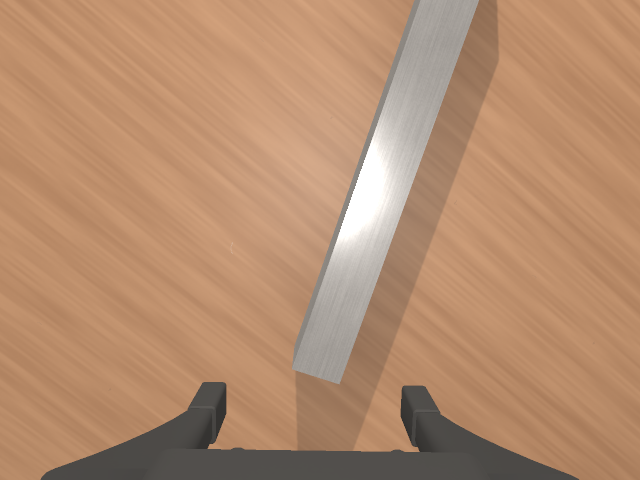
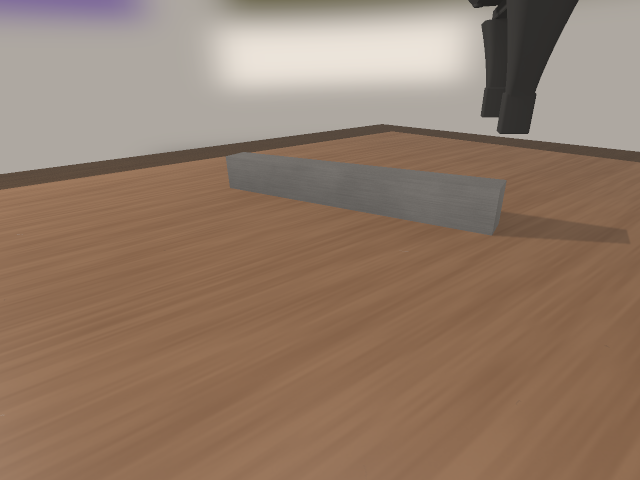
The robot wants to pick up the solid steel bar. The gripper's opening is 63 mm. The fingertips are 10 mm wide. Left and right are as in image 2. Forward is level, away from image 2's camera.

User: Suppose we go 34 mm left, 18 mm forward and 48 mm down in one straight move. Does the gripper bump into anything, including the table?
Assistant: No.
